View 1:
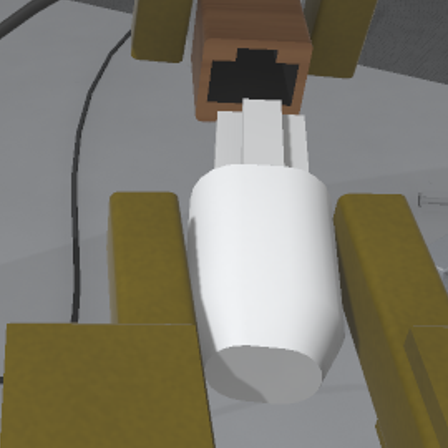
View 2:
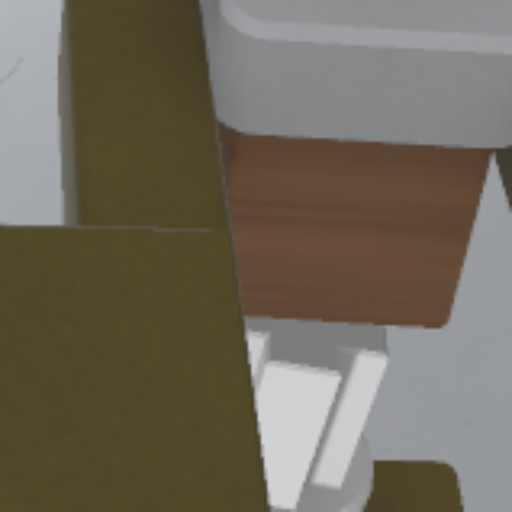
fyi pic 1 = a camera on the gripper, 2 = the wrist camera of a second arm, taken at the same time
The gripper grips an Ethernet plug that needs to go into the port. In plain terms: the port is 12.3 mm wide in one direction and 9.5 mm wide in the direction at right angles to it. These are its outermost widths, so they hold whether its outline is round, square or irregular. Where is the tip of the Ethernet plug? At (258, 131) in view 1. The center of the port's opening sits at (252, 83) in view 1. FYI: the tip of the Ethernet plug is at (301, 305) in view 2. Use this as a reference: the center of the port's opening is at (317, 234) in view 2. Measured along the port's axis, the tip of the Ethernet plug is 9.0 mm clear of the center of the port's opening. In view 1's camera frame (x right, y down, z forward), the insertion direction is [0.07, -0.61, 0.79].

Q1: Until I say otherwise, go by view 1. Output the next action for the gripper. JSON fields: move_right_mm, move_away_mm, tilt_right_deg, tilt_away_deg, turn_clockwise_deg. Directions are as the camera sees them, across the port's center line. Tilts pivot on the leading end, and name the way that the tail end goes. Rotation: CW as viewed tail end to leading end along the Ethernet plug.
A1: {"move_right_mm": 0.2, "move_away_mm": -2.0, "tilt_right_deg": 5, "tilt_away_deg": 1, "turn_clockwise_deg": 3}
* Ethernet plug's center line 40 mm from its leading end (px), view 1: (262, 356)
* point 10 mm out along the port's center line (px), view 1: (258, 124)
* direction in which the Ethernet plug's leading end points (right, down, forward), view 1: [0.16, -0.61, 0.78]
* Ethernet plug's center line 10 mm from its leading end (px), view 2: (271, 398)
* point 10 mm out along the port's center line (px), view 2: (297, 337)
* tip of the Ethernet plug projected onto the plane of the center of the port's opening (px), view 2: (319, 212)
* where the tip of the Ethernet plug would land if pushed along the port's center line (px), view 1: (252, 94)
